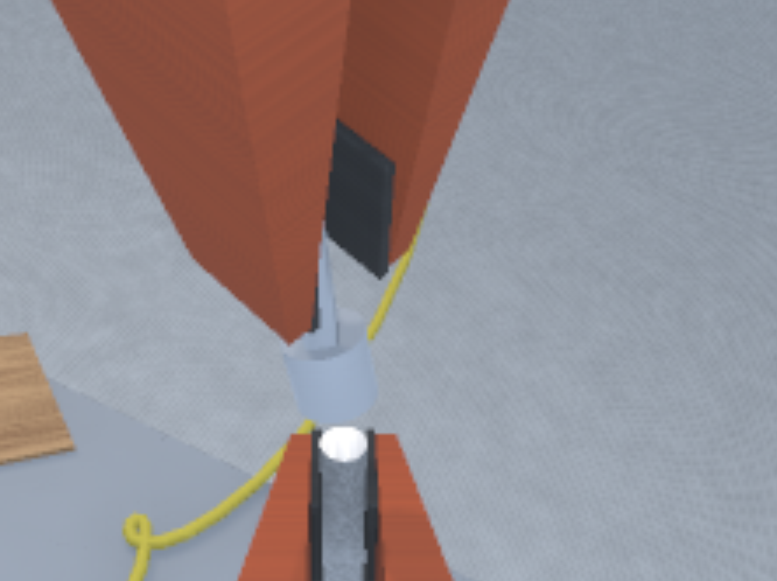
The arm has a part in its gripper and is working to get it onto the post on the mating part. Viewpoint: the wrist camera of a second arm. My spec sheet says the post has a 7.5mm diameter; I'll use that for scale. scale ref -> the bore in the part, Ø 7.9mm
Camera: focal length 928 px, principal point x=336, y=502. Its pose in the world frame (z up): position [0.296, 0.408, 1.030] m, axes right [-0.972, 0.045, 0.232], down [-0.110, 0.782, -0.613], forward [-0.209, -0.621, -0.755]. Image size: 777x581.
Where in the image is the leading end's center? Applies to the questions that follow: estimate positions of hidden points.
x=337, y=397

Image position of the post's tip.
x=344, y=443

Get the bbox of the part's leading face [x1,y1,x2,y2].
[297, 370, 378, 425]

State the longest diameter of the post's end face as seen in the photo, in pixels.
47 px

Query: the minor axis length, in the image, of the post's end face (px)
35 px

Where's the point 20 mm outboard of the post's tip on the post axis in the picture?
x=344, y=348

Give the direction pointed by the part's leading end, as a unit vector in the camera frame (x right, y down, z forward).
[0.19, 0.68, 0.71]

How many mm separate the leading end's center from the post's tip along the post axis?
15.6 mm

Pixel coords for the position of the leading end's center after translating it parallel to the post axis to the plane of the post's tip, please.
x=337, y=469

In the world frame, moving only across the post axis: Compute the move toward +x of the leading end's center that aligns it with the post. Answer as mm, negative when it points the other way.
-1.2

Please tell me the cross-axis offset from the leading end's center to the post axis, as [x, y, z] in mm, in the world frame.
[-1.2, -5.3, 0.3]

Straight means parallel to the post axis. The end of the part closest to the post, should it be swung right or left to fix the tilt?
It should be swung left.

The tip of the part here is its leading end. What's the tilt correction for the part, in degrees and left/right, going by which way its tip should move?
11° left

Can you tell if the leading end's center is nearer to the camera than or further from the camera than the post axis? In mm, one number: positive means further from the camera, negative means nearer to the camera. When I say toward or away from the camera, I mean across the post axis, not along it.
-5.3

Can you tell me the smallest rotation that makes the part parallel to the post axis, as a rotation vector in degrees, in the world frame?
[-5, -11, 1]
